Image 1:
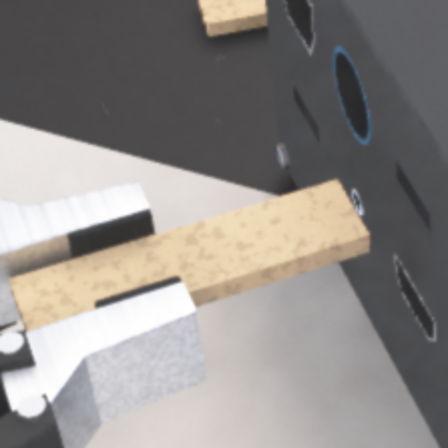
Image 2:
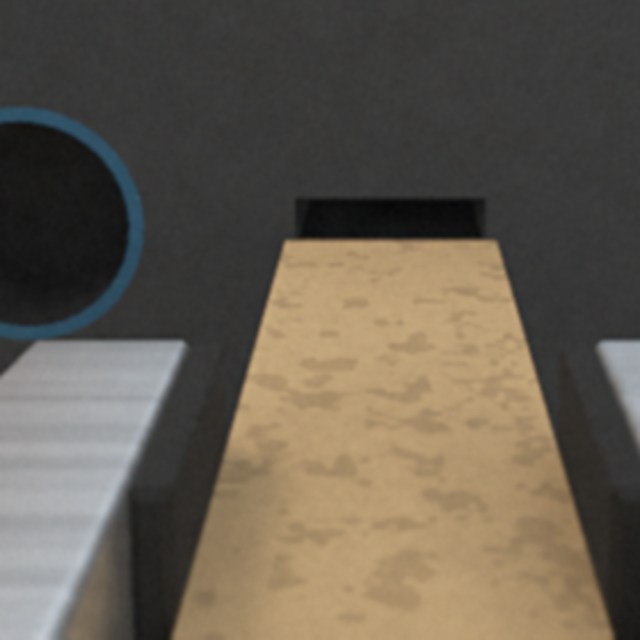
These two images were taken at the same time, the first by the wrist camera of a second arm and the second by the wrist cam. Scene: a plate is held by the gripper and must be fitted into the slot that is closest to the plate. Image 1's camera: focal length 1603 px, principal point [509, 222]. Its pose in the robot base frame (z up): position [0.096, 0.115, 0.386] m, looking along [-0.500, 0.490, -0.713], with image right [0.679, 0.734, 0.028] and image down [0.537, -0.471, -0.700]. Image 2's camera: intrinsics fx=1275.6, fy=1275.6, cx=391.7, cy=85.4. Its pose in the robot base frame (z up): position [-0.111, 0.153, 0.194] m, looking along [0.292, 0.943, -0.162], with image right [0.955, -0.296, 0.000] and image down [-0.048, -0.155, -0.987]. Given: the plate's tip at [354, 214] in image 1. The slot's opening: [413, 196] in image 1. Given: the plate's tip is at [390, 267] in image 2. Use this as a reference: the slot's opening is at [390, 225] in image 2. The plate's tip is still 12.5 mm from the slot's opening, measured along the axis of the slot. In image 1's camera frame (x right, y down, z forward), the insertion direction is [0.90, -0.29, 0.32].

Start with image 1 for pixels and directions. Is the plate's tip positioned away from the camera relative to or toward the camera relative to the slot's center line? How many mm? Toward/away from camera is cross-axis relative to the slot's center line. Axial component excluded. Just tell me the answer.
0 mm
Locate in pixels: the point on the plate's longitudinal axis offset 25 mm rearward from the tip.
[231, 252]
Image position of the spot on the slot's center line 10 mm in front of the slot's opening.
[366, 210]
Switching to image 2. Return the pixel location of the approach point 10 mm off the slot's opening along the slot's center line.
[390, 257]
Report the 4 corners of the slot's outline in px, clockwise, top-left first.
[294, 197], [486, 197], [485, 252], [295, 252]
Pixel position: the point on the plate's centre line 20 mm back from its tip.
[391, 361]
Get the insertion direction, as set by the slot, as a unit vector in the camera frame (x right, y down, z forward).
[0.00, -0.16, 0.99]
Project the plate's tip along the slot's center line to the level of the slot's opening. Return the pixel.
[391, 225]
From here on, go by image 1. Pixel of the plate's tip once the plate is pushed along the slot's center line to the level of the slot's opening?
[413, 196]
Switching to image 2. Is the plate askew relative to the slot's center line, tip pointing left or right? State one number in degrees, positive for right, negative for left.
0
